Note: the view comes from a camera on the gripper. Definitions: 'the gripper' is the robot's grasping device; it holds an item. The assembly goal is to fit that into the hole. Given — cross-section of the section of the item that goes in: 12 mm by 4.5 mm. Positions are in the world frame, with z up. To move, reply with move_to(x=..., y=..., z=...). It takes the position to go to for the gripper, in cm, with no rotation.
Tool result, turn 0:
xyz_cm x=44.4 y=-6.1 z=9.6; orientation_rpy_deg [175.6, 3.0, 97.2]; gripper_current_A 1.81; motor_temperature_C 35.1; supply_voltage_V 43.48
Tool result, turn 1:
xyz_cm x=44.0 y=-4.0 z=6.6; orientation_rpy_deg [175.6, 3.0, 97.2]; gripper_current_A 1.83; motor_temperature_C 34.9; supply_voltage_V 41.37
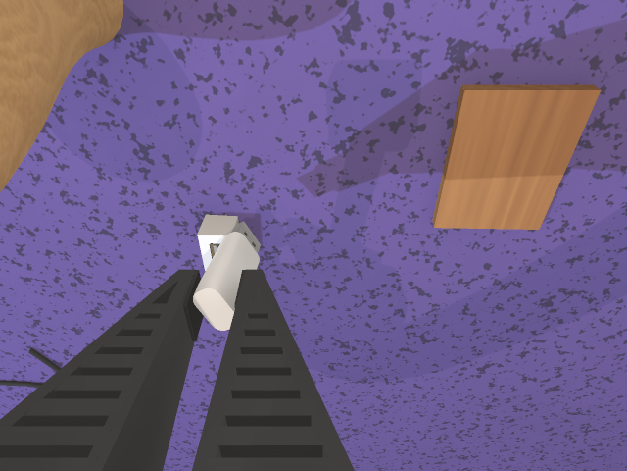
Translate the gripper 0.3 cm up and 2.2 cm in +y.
move_to(x=44.0, y=-1.8, z=6.9)
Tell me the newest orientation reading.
[175.6, 3.0, 97.2]
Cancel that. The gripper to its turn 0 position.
move_to(x=44.4, y=-6.1, z=9.6)
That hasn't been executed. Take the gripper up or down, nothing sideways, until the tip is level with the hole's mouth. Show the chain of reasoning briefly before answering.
Now at x=44.0 y=-4.0 z=6.6
Move by x=0.0 y=0.0 z=-1.5
x: 44.0 + 0.0 = 44.0
y: -4.0 + 0.0 = -4.0
z: 6.6 - 1.5 = 5.1
Final answer: move_to(x=44.0, y=-4.0, z=5.1)
